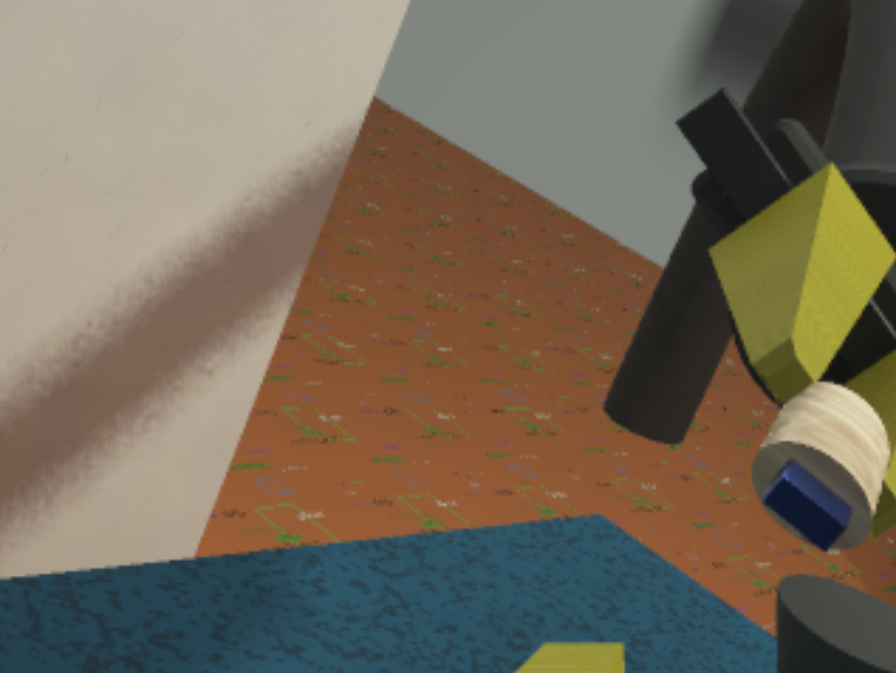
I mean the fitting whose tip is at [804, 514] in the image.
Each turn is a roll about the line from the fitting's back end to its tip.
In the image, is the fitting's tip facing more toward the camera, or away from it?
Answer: toward

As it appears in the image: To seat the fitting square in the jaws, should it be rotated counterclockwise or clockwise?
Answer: clockwise

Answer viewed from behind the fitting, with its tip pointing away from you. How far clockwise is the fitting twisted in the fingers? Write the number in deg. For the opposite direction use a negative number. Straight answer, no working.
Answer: +15

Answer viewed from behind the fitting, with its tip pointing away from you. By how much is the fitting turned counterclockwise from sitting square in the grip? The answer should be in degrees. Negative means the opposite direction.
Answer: -15

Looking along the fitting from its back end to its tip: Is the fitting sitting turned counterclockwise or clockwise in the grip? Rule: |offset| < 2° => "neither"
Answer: clockwise
